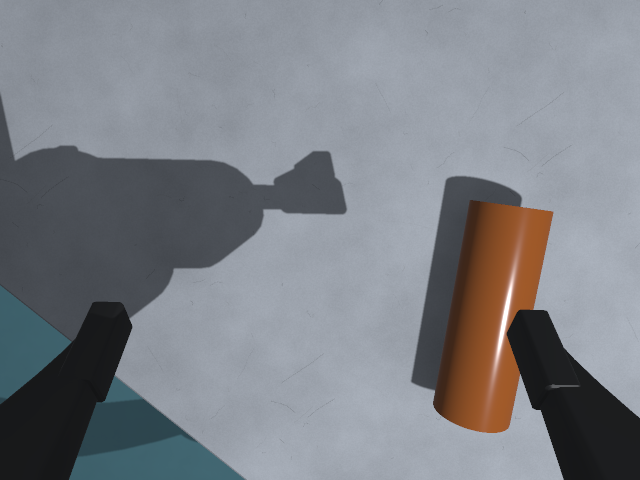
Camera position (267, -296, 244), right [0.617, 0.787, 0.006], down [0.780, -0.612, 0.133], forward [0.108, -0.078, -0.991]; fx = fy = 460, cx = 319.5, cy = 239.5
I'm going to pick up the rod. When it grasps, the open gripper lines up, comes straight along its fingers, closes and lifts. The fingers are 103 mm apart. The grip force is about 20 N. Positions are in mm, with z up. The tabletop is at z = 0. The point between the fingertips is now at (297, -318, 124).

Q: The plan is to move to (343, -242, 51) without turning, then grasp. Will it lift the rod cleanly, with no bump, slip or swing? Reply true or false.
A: false
